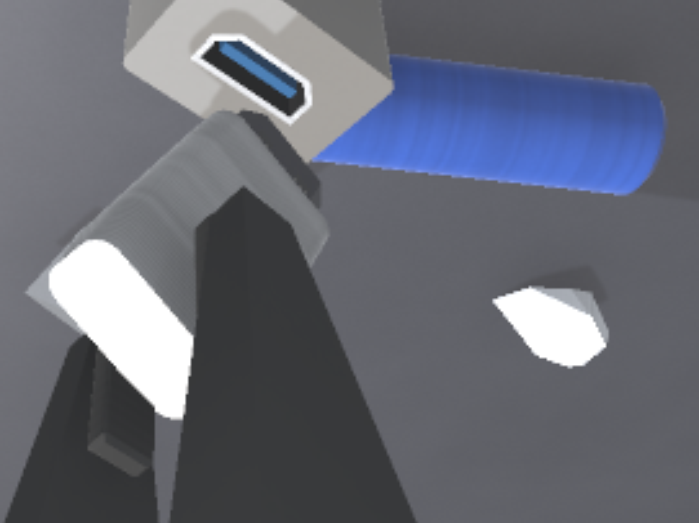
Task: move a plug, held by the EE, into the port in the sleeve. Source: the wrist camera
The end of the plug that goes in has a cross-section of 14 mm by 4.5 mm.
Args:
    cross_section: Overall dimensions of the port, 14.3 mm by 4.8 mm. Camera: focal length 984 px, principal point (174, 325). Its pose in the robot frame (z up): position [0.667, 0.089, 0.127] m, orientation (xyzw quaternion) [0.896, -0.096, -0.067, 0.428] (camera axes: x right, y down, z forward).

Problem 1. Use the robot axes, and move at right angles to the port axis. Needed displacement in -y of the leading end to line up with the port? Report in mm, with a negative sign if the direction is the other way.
-2.2

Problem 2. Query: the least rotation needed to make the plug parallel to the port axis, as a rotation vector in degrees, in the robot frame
[23, 16, 0]

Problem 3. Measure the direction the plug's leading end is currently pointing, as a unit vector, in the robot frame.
[0.27, -0.38, -0.89]

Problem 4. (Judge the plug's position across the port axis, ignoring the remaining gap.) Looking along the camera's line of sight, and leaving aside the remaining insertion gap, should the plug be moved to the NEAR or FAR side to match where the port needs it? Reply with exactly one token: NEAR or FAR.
NEAR

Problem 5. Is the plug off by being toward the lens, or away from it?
Away from the lens, 2.0 mm.

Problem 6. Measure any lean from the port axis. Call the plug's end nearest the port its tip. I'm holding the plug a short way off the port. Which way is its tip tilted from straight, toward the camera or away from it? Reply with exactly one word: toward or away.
away

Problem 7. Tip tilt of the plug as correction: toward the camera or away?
As correction, the tip should be tilted 21° toward the camera.

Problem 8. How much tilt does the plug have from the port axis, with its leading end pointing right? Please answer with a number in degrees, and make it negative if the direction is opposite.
18

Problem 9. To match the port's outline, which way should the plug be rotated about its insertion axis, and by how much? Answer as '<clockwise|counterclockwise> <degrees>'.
counterclockwise 4

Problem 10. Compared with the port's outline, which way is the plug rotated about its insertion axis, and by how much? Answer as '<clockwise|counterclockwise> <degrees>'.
clockwise 4
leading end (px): (280, 159)
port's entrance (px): (259, 75)
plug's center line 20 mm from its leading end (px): (219, 232)
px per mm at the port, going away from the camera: 6.9
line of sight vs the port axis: 37°
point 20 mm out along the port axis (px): (261, 191)

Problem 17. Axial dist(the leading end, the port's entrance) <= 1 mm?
no
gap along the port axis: 12.8 mm
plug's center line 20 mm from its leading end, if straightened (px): (286, 294)
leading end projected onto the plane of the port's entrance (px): (277, 87)
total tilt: 28°
